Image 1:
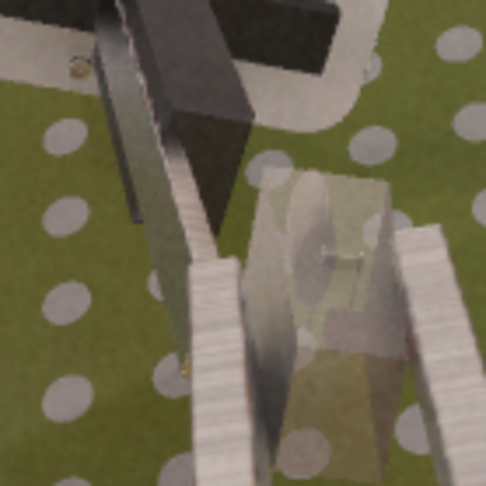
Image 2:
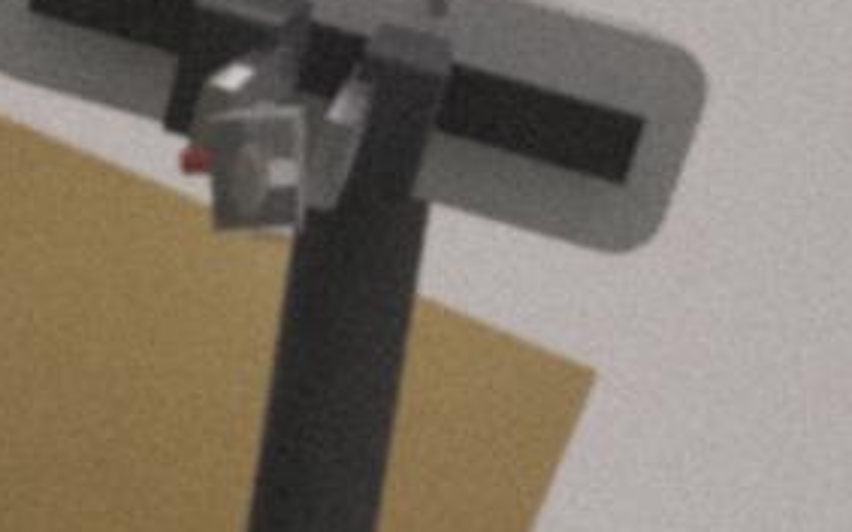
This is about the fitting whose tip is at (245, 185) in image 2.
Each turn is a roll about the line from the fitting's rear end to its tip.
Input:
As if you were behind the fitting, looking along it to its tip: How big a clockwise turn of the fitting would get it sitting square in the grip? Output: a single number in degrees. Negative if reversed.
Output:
-18
